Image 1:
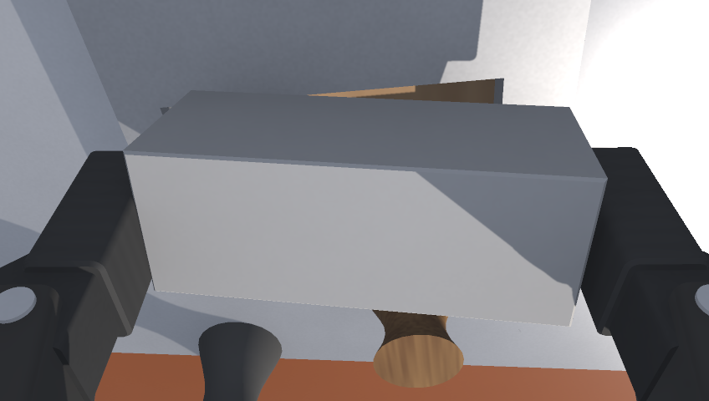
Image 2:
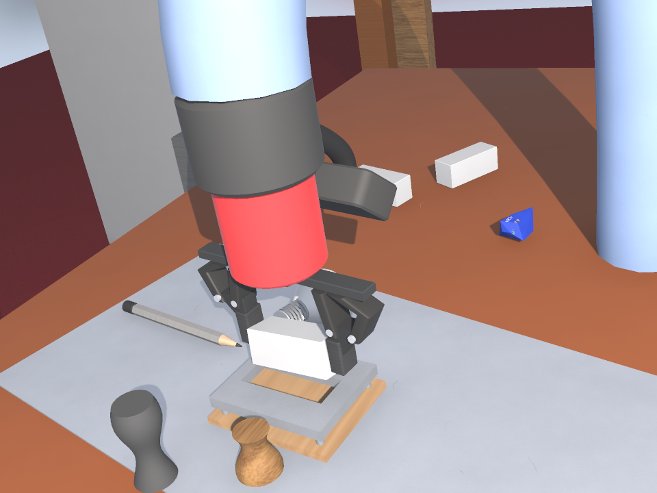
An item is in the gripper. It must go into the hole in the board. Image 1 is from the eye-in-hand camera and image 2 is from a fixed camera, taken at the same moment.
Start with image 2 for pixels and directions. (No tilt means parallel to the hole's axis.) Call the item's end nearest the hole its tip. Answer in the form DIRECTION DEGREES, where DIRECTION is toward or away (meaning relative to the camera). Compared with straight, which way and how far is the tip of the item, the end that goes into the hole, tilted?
toward 12

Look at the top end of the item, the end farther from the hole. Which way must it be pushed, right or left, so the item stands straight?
Left

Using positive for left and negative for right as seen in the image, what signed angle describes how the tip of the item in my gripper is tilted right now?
2°

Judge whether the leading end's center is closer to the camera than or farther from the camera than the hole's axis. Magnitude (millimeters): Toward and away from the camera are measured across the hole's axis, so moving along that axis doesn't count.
Closer, 1.3 mm

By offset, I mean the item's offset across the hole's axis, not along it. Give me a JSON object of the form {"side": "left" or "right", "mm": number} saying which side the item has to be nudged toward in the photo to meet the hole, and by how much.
{"side": "left", "mm": 8.0}

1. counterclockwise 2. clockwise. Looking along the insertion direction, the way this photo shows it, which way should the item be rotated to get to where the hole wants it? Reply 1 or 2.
1

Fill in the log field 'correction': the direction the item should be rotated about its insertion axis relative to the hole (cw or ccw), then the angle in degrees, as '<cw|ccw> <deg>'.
ccw 5
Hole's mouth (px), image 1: (336, 149)
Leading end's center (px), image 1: (372, 162)
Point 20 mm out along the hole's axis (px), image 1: (332, 220)
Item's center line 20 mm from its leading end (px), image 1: (357, 226)
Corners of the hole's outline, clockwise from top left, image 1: (159, 107), (504, 77), (496, 186), (196, 208)
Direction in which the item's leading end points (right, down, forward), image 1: [0.13, -0.50, 0.86]
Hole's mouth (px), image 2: (290, 380)
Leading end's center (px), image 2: (300, 364)
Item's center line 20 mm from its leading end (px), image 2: (295, 334)
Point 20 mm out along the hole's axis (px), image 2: (285, 354)
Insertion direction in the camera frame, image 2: [0.14, 0.88, 0.46]
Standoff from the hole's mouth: 10.9 mm
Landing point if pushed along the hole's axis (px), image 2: (303, 378)
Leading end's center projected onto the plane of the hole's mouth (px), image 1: (371, 127)
